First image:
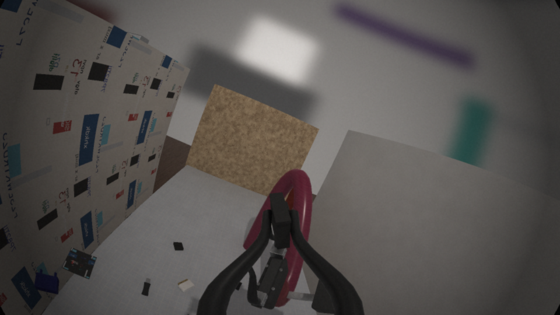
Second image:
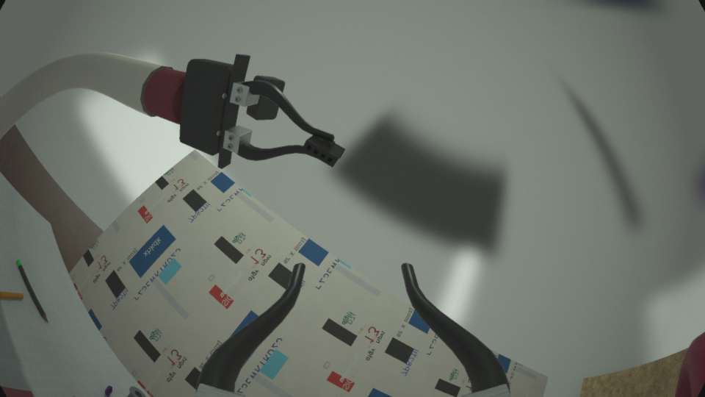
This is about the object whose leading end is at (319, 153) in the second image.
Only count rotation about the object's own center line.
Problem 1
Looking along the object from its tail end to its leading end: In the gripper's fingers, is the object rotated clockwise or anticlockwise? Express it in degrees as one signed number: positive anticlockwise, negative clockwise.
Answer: 10
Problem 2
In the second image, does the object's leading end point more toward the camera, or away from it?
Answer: toward
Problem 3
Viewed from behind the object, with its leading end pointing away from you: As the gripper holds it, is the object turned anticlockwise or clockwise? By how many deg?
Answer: anticlockwise, 10°
